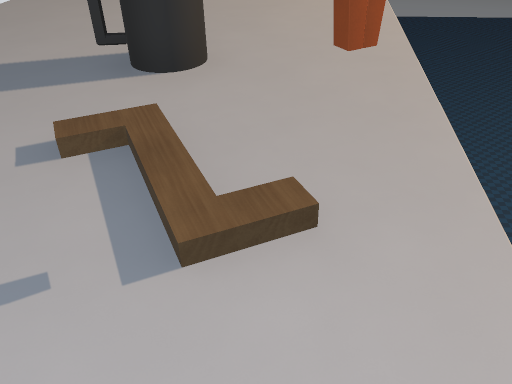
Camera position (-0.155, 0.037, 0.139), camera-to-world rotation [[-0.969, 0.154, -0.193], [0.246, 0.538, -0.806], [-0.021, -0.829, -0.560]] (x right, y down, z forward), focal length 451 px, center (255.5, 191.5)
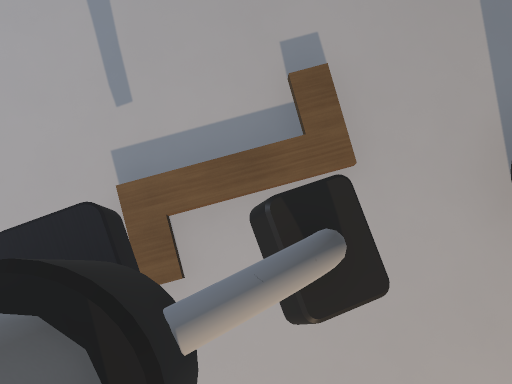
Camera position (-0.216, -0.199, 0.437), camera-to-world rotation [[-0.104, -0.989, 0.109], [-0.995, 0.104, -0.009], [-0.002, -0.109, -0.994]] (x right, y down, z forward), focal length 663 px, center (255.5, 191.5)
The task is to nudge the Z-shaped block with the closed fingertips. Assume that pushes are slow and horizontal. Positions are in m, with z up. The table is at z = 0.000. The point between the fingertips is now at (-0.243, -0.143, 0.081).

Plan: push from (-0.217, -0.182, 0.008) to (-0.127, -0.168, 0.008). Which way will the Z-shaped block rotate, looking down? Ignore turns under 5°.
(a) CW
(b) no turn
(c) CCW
a
